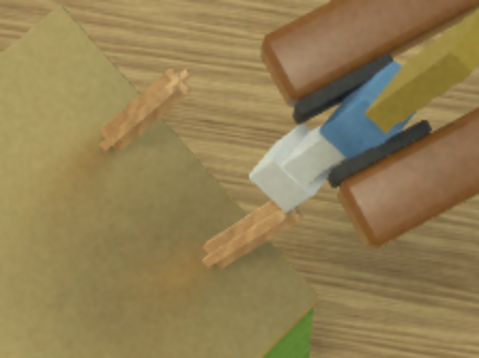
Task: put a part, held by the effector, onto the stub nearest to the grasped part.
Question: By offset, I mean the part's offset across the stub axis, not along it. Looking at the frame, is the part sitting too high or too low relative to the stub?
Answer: Too high
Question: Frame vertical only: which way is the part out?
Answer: Toward the top
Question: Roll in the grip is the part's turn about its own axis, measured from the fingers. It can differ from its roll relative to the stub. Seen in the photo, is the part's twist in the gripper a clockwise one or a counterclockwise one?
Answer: It's a counterclockwise twist.
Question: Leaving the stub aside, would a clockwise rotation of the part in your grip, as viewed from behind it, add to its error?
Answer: No
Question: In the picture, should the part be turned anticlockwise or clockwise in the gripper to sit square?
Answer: clockwise
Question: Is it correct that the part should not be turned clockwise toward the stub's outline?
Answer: No
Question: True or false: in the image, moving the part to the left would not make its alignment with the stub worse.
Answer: False
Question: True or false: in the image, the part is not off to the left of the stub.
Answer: False
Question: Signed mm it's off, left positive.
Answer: 4 mm
